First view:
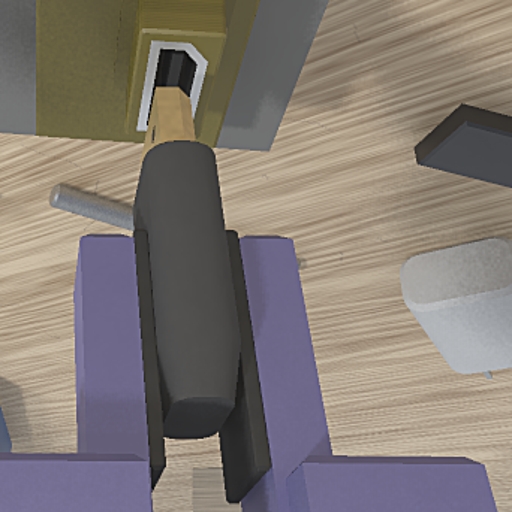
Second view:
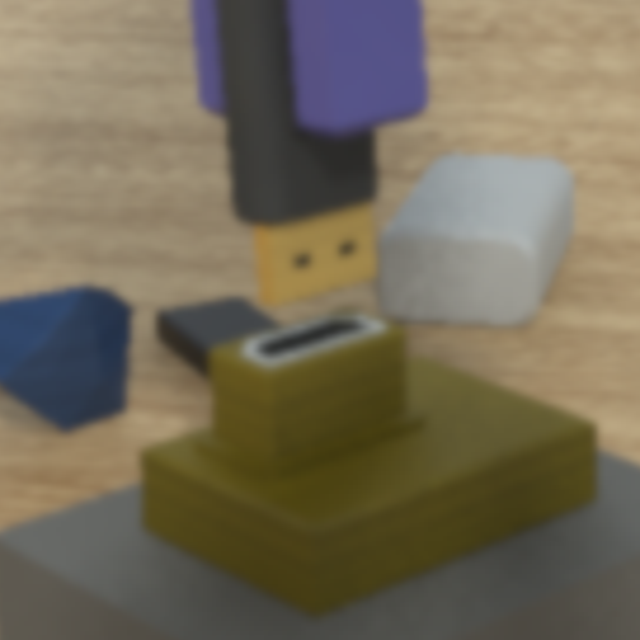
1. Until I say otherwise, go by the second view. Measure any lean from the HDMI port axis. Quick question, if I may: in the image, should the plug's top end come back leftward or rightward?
It should come back 3.3° rightward.
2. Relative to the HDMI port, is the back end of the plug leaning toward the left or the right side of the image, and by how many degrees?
Toward the left side, 3.3 degrees
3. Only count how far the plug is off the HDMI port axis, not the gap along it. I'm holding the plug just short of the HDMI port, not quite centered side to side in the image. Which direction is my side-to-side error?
Rightward.
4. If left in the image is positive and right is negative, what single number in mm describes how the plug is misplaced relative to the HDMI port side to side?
-0.6 mm
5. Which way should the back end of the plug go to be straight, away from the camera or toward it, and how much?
Toward the camera, 3.9 degrees.
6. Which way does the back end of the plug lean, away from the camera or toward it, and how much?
Away from the camera, 3.9 degrees.
